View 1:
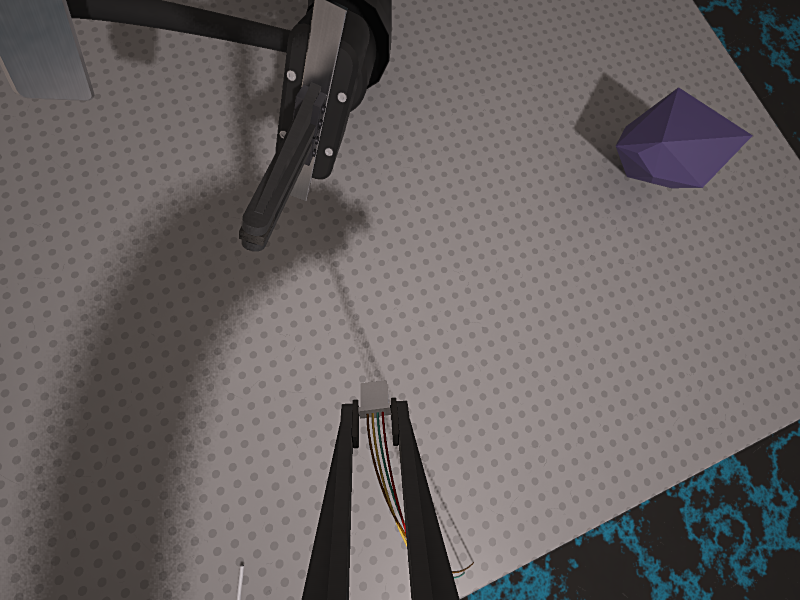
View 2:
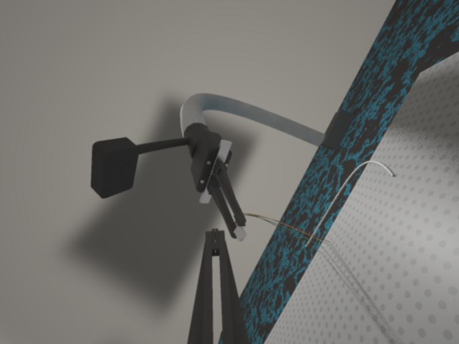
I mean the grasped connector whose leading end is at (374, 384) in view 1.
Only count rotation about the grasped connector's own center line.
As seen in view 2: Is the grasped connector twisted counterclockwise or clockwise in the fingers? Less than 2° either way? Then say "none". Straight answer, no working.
clockwise
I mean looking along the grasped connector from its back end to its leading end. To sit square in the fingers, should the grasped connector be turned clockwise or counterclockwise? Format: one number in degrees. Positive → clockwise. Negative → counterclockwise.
7
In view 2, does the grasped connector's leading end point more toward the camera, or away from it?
toward
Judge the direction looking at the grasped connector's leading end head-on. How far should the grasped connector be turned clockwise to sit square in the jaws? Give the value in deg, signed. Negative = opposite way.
-7
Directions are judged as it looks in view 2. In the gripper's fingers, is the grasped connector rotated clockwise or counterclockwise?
clockwise
